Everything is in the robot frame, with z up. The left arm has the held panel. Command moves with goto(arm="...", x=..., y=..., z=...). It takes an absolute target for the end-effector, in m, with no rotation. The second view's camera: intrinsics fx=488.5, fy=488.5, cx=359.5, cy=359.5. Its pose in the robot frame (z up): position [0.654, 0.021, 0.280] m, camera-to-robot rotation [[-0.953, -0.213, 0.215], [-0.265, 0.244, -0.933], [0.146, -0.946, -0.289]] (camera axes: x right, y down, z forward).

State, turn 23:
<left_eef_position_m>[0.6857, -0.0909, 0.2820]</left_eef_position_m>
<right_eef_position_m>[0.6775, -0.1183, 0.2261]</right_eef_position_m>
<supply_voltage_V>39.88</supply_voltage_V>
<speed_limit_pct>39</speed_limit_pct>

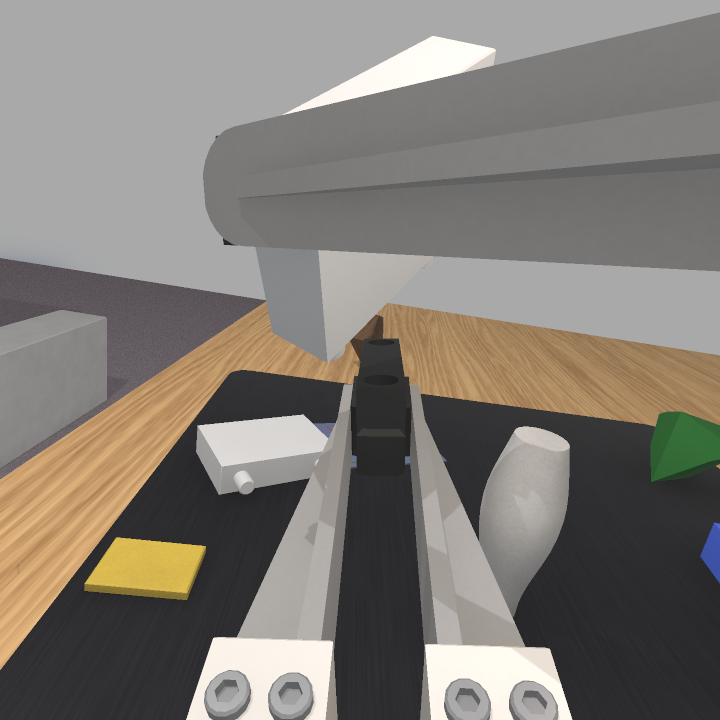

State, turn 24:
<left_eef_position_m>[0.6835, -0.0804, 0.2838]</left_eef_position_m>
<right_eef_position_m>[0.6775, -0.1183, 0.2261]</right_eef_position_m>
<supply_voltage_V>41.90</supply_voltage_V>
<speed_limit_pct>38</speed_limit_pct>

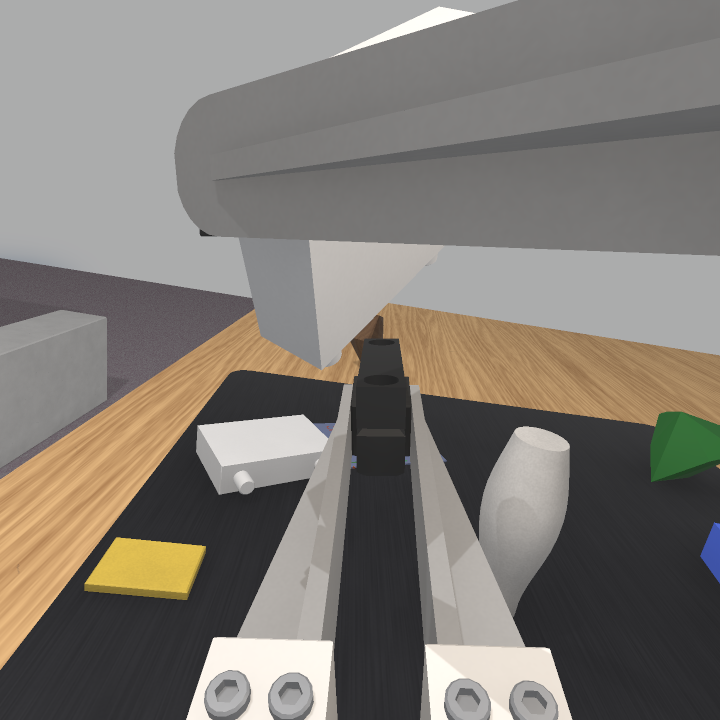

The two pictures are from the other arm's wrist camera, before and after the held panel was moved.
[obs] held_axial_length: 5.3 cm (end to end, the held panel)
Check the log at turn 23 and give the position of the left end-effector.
[0.6857, -0.0909, 0.2820]
